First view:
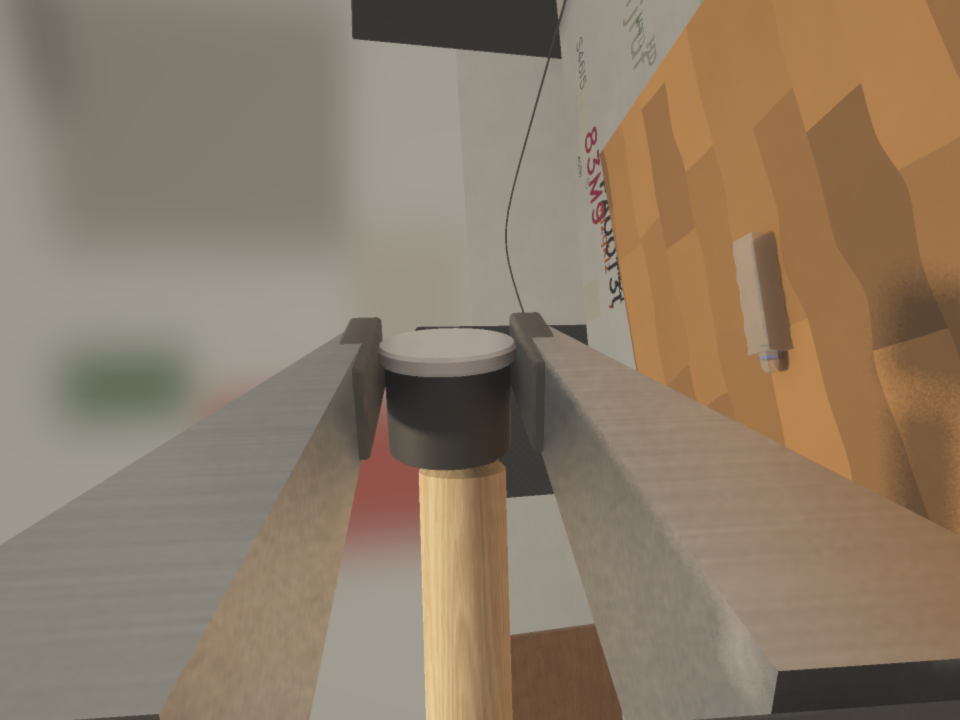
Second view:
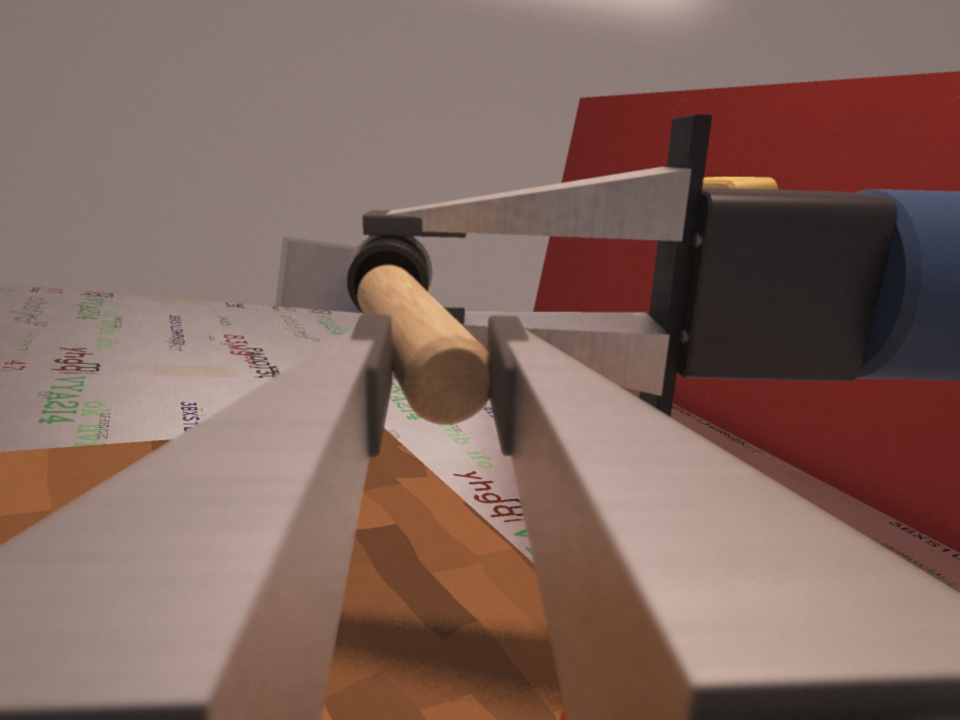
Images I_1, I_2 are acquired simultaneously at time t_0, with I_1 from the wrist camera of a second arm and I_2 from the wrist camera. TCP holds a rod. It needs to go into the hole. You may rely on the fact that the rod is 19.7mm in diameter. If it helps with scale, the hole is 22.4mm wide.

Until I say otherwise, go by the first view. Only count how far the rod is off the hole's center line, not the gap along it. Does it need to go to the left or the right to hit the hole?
left

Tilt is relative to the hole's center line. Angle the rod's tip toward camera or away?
toward
